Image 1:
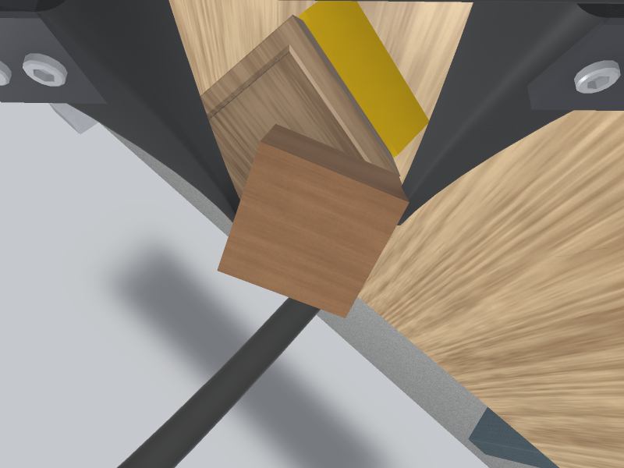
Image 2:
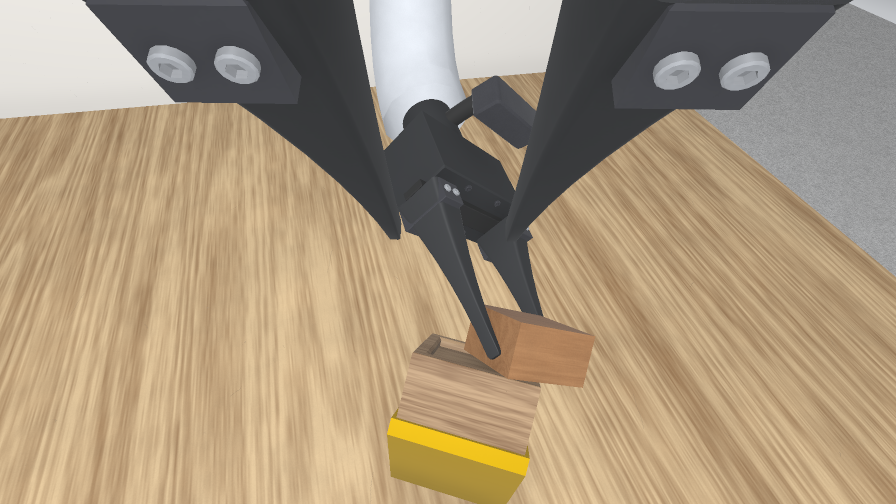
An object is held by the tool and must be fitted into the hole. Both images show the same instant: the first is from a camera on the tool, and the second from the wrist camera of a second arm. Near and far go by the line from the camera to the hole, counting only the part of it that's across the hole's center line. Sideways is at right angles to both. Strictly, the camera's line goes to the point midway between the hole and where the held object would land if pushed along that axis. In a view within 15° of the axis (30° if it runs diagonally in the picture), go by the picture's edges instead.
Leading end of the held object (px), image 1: (313, 206)
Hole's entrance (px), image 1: (277, 156)
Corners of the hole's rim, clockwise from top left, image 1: (183, 140), (288, 51), (372, 171), (268, 240)
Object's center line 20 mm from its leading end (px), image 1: (309, 226)
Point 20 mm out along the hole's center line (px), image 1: (268, 170)
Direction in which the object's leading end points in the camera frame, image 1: [0.08, -0.44, 0.90]
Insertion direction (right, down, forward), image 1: [0.08, -0.44, 0.90]
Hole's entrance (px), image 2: (478, 356)
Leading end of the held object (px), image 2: (520, 367)
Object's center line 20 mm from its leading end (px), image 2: (528, 335)
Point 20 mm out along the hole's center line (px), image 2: (486, 324)
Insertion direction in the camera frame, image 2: [-0.24, 0.97, -0.01]
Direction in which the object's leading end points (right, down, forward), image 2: [-0.24, 0.97, -0.01]
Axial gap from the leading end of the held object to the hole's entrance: 0 mm
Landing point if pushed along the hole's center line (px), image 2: (520, 368)
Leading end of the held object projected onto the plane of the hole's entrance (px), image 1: (313, 206)
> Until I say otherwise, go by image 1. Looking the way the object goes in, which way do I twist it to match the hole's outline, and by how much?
Clockwise, 32°
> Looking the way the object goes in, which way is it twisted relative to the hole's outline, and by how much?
Counterclockwise, 32°
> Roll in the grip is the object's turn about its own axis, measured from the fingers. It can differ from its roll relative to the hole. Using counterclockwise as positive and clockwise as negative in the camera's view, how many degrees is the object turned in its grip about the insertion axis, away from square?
-21°
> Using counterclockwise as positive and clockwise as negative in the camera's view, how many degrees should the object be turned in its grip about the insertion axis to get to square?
+21°
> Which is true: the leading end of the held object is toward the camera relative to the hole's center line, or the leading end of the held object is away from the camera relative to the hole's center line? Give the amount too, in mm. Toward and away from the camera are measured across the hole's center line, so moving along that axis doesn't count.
Away, 15 mm
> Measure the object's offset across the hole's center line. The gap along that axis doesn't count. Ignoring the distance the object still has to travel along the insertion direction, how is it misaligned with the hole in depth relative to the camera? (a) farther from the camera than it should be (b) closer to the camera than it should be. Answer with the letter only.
a
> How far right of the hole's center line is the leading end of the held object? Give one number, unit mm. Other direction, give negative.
21
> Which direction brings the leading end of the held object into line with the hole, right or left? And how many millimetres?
Left, 21 mm
